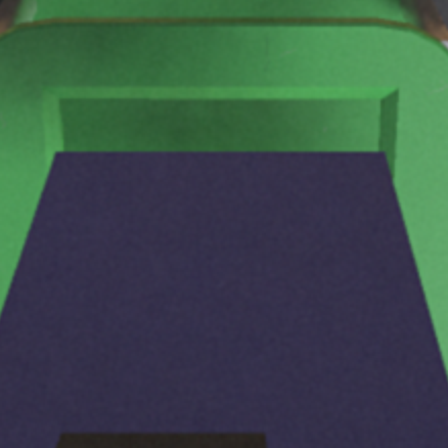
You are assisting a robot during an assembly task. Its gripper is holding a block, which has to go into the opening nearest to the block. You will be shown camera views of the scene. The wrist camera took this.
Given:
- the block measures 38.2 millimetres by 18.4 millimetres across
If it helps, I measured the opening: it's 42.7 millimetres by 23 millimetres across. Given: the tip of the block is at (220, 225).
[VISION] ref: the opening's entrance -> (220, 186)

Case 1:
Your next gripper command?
Shift the block 0.0038 m away from the viewer. Then slide it straight in.
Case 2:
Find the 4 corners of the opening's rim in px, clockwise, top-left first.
(57, 102), (383, 102), (375, 265), (67, 265)
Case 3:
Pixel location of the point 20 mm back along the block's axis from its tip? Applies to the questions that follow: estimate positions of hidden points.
(218, 293)
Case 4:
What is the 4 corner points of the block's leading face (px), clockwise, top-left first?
(55, 151), (384, 151), (377, 297), (64, 297)
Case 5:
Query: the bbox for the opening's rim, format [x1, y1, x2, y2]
[57, 102, 383, 265]
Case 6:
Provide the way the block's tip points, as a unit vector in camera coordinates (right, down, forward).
[0.00, -0.48, 0.87]
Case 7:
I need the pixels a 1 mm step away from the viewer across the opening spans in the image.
7.1
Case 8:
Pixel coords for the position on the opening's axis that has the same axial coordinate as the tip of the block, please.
(218, 255)
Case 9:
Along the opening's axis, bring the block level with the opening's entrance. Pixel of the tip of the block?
(222, 159)
